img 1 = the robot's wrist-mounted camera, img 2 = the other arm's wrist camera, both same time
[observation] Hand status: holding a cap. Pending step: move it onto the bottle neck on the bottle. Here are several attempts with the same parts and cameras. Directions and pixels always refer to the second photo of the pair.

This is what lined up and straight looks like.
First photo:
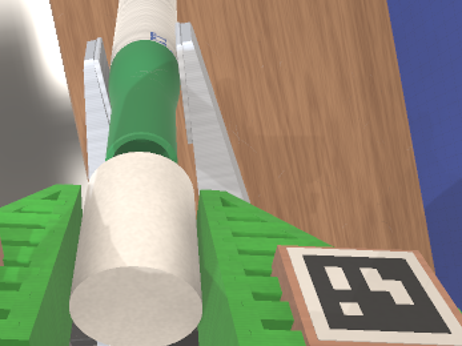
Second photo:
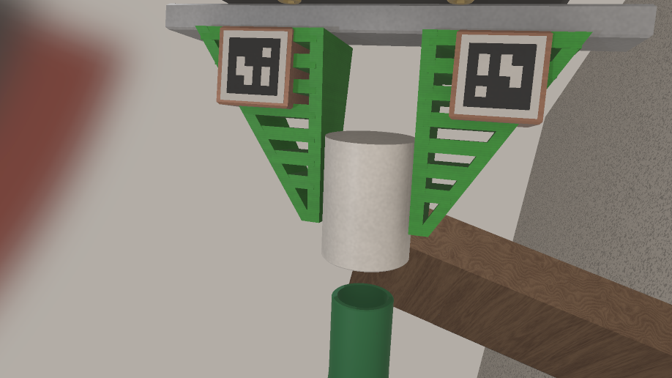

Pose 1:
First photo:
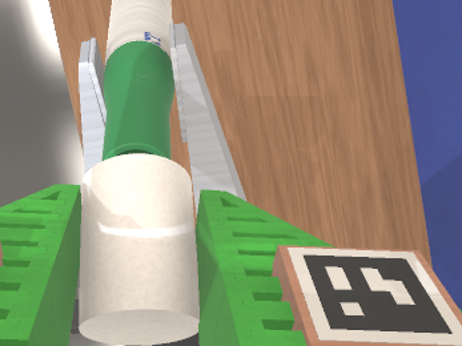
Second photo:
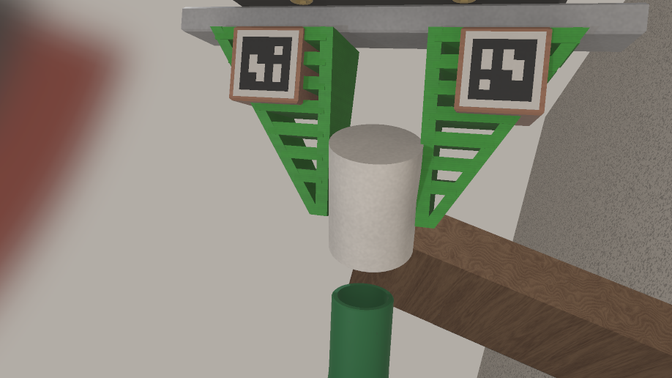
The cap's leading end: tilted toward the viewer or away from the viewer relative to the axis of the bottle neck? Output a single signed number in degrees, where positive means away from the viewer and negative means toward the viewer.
16

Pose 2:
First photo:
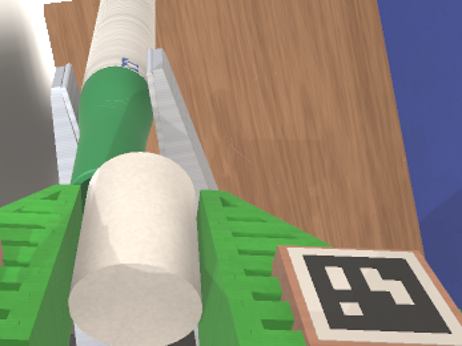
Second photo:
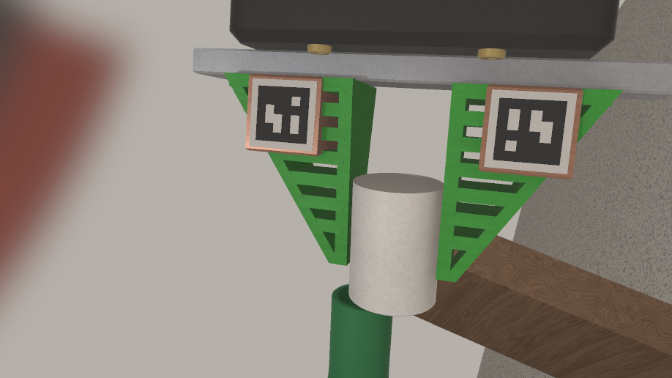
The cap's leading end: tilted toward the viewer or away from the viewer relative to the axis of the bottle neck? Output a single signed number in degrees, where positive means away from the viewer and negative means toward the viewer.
0

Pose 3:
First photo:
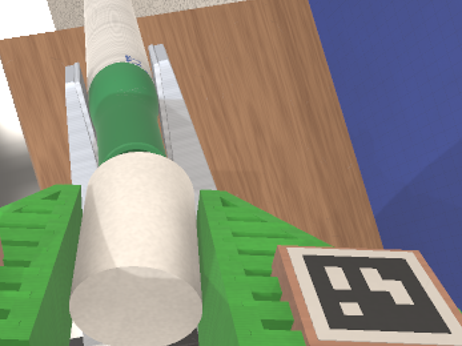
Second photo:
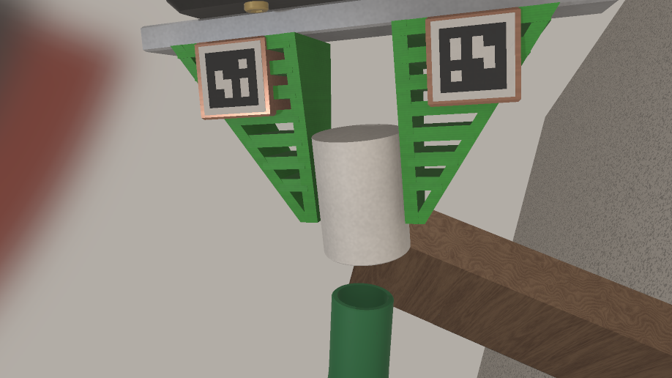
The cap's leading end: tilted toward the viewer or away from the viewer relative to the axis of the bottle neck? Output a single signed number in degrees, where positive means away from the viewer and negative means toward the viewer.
3

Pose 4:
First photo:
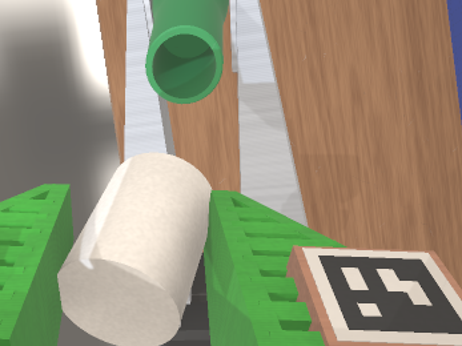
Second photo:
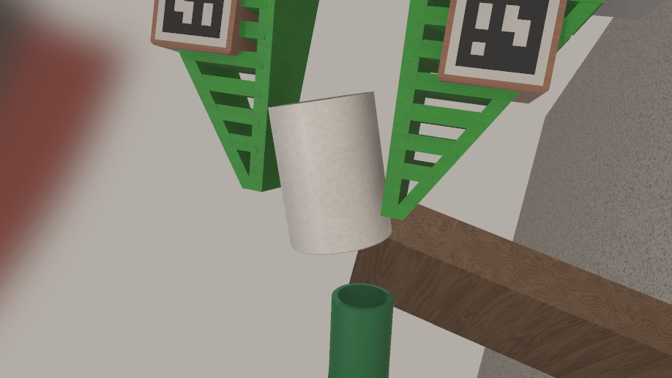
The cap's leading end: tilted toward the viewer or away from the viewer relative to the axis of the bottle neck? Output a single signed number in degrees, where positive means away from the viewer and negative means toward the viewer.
-3

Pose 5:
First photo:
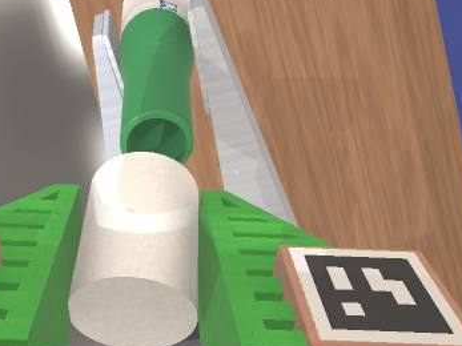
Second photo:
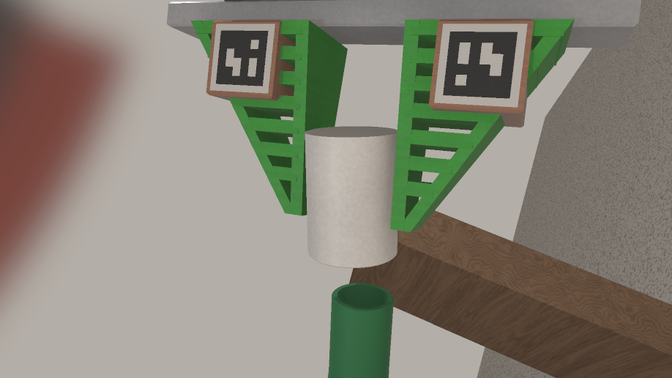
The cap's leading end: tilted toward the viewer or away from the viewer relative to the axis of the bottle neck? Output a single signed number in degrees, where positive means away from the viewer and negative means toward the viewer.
-1
